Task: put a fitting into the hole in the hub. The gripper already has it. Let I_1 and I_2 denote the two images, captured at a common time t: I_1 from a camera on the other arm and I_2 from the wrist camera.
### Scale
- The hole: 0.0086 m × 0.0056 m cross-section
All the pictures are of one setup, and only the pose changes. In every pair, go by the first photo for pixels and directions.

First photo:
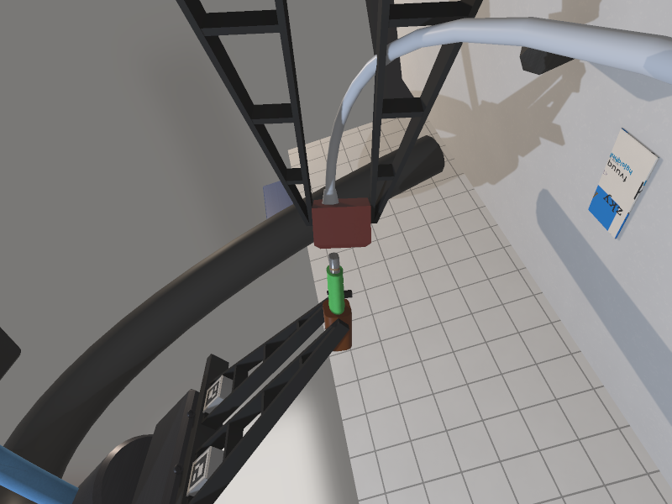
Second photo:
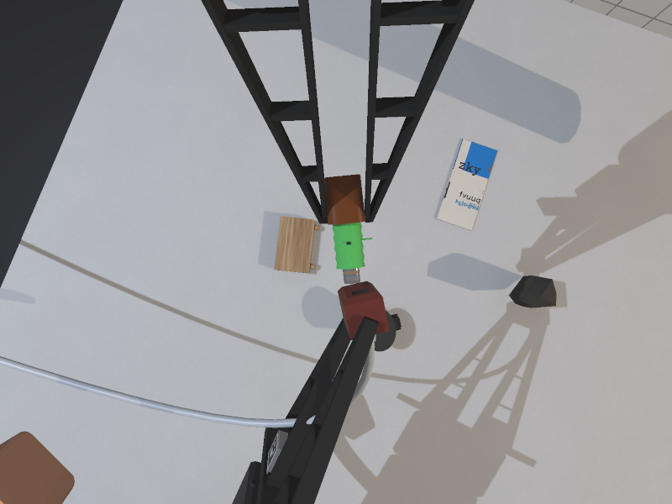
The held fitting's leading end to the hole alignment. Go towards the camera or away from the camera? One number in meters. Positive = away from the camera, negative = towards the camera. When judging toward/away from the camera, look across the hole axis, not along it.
0.0030

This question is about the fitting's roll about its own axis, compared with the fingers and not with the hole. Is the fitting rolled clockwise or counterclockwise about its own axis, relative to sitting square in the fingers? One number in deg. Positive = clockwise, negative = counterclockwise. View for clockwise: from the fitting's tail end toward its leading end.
0

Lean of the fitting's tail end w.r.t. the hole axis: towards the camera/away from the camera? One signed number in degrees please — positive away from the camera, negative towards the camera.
6

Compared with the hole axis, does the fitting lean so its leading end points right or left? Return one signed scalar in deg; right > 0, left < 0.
0
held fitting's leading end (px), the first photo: (333, 255)

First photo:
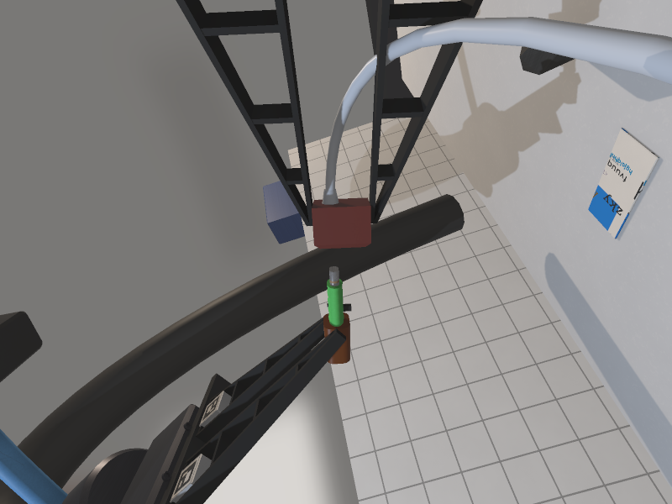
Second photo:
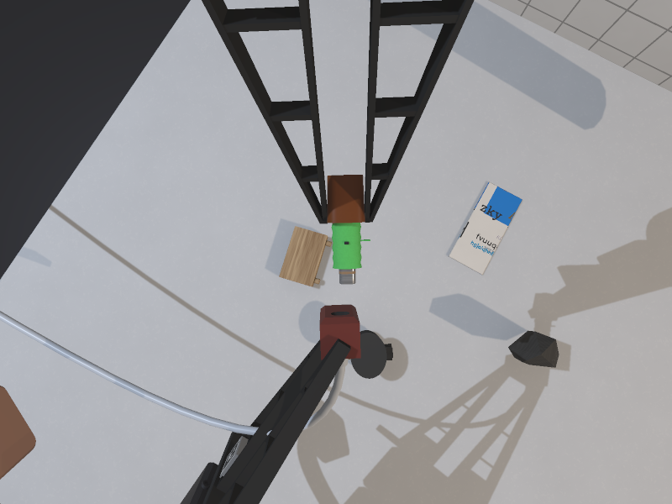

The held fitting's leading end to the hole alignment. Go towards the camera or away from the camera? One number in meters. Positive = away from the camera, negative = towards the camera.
-0.0038

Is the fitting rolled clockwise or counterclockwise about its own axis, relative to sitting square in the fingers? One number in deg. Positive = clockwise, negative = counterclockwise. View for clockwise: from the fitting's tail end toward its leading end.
0

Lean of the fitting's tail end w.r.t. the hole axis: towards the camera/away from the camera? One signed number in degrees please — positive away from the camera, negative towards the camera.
0

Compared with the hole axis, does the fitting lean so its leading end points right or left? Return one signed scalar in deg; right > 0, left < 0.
0
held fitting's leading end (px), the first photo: (333, 269)

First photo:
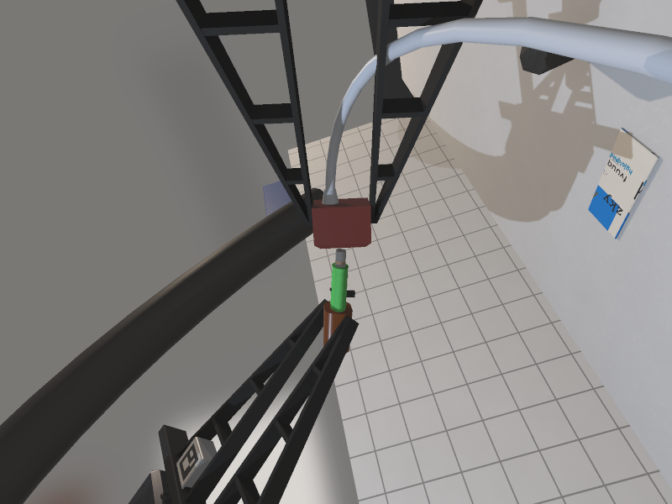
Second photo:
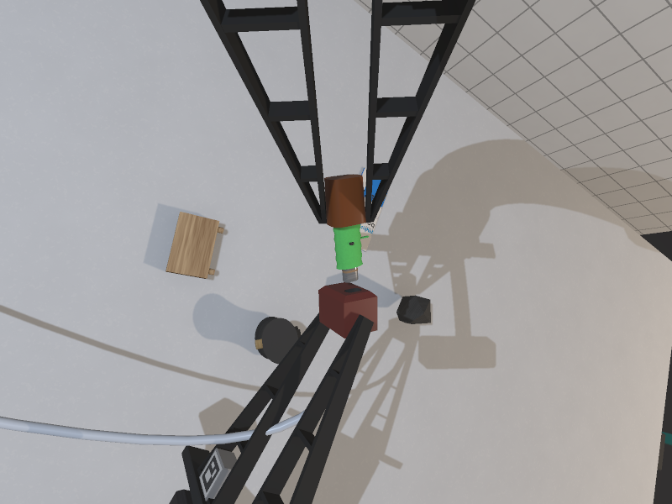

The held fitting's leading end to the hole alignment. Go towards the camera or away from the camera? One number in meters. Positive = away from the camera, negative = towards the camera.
-0.0010

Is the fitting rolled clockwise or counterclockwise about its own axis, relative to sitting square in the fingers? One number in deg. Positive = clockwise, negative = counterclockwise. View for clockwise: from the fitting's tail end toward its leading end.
-26

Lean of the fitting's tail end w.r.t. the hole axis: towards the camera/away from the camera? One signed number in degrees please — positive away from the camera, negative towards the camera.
-6

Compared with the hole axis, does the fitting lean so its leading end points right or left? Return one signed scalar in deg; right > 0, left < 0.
5
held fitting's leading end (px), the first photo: (341, 250)

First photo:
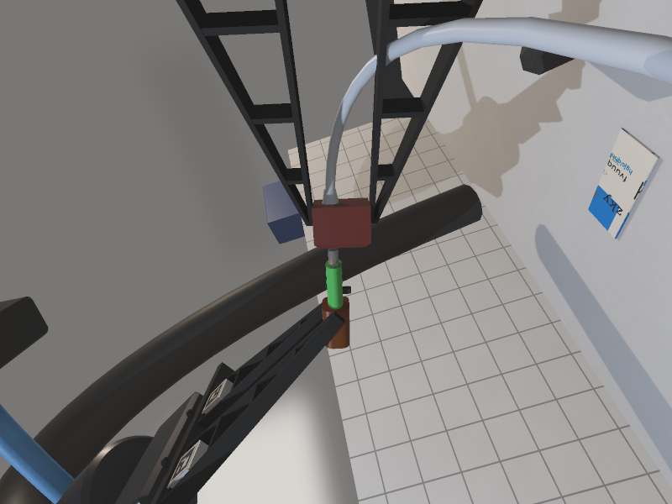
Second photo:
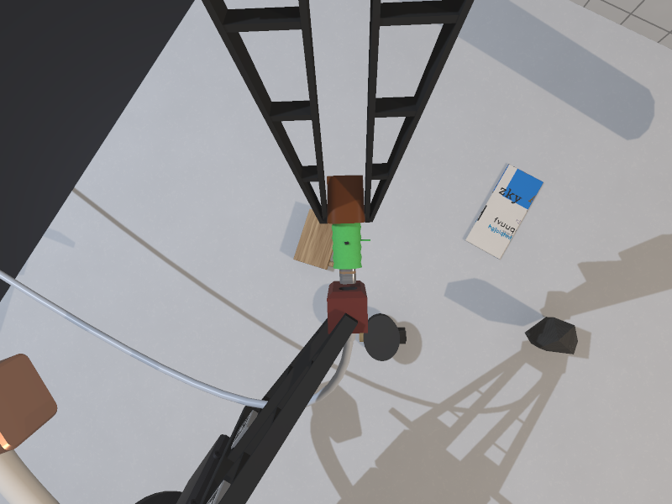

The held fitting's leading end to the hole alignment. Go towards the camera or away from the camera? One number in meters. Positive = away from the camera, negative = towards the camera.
0.0000

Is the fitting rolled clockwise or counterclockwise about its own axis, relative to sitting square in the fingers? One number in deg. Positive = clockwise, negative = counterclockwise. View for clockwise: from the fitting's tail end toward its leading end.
0

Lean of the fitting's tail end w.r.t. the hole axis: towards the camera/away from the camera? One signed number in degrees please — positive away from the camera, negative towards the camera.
0

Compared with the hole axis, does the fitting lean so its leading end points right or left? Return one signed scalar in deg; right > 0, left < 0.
0
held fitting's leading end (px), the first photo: (332, 248)
